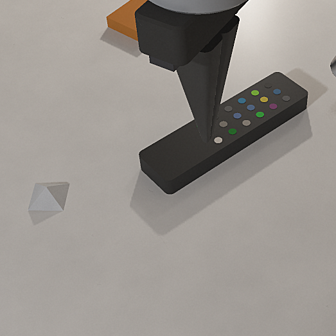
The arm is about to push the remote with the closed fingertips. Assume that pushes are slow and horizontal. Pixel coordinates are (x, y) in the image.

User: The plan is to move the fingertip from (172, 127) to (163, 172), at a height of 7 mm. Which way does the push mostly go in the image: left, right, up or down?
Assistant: down

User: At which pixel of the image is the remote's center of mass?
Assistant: (227, 129)

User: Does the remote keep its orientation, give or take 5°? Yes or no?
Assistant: No
